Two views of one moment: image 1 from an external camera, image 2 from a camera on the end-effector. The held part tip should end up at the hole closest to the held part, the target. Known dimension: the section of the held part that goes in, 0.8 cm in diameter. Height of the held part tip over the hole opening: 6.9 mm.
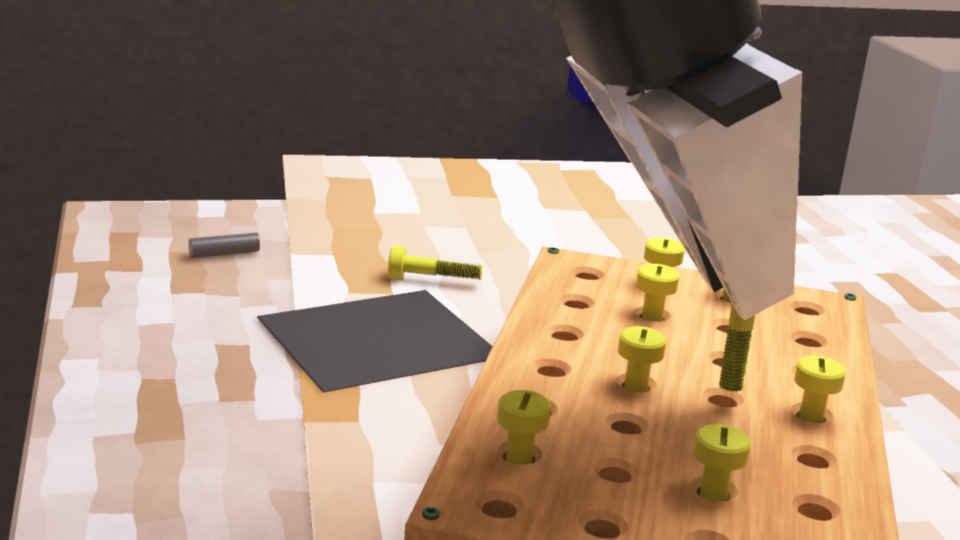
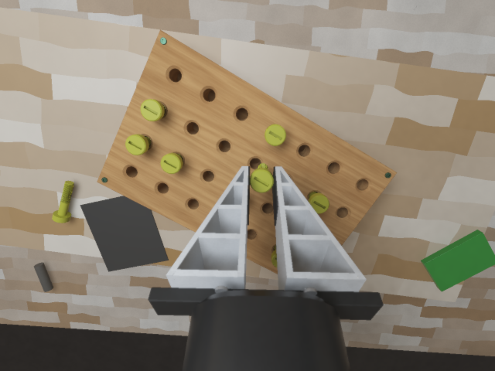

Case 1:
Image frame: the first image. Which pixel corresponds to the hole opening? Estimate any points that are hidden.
(723, 397)

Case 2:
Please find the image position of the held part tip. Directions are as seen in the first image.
(730, 387)

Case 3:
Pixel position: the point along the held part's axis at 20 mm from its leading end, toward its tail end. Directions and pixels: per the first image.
(740, 329)

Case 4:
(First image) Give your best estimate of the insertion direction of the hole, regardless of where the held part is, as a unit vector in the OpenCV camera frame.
[-0.08, 0.92, 0.39]

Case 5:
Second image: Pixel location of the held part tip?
(263, 168)

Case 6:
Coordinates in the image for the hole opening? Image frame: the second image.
(255, 164)

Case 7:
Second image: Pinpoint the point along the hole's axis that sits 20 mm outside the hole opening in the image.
(255, 170)

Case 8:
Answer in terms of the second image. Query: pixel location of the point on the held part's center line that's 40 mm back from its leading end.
(261, 181)

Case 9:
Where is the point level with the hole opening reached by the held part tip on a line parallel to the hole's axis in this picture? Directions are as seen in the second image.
(262, 166)

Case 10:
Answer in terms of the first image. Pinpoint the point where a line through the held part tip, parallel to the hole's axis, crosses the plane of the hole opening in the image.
(727, 406)

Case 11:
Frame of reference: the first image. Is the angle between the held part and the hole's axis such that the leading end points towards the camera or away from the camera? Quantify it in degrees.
towards, 3.4°

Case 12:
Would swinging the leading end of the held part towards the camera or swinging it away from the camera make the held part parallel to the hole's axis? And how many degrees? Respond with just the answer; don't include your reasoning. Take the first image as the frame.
away, 3.4°

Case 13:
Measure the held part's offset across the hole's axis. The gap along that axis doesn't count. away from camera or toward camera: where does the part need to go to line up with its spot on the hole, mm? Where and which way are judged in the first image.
away from camera, 5.7 mm

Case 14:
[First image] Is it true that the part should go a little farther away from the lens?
Yes
